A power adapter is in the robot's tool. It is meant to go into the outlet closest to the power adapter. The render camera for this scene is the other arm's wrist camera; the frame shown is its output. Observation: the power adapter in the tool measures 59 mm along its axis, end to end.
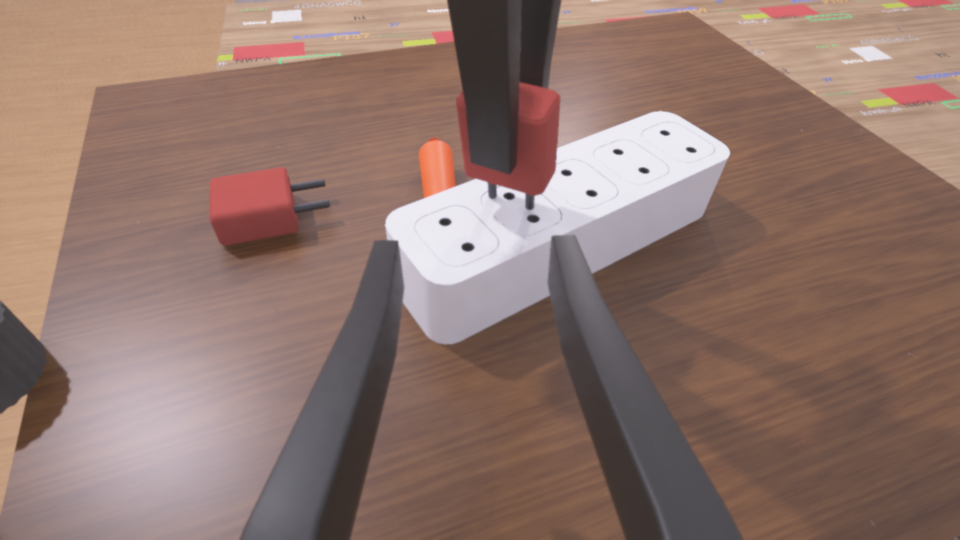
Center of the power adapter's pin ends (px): (511,201)
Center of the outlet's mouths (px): (520,207)
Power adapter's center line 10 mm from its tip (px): (510,186)
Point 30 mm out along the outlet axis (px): (527,153)
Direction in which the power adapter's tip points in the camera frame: [0.07, 0.59, 0.81]
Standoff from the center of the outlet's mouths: 0.8 mm
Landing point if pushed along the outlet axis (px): (511,203)

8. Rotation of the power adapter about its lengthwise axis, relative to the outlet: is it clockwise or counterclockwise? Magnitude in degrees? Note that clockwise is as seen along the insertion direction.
31° counterclockwise

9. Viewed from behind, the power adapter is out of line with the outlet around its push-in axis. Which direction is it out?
Counterclockwise

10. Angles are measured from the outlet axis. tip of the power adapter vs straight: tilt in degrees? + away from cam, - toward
+8°

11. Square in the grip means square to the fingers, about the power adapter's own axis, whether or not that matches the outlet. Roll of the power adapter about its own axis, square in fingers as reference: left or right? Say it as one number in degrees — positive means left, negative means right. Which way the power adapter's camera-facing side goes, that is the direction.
0
